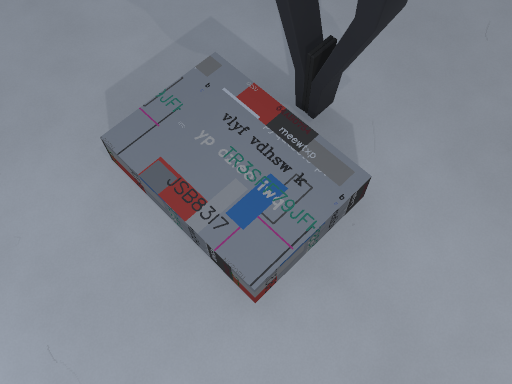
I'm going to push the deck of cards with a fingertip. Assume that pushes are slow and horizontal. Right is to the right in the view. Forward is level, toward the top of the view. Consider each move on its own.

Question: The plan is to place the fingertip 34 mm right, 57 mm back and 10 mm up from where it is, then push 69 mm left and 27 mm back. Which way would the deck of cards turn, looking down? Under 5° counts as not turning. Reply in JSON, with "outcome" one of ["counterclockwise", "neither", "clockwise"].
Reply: {"outcome": "clockwise"}

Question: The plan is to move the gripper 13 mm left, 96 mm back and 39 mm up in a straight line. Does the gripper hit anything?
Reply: Yes

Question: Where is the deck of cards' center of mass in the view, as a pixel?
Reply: (233, 167)

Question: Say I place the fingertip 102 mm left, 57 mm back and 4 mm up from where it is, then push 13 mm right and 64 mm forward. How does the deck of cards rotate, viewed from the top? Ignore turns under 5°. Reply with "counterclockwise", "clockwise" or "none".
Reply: clockwise

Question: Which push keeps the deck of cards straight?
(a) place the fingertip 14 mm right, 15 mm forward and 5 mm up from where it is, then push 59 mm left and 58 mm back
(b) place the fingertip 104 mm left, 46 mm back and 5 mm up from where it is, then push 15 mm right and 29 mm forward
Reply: (a)

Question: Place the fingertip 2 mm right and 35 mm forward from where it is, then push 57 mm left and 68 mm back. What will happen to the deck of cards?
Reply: It slides, and turns counterclockwise by about 20° (seen from above).

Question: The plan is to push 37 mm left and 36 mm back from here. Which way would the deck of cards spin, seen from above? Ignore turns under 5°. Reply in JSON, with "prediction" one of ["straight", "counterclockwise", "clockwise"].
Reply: {"prediction": "straight"}

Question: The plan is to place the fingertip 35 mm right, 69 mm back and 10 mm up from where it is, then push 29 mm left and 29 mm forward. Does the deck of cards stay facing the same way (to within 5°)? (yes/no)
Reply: no

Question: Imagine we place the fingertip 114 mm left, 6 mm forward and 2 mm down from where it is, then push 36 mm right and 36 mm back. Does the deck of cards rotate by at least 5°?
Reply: Yes.

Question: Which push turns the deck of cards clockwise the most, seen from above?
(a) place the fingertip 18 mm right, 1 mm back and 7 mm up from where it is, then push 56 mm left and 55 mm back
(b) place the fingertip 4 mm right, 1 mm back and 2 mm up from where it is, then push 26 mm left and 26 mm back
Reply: (a)

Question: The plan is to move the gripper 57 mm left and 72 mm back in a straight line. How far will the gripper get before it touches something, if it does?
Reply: About 13 mm

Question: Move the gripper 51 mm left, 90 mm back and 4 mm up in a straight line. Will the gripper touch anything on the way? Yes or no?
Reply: Yes
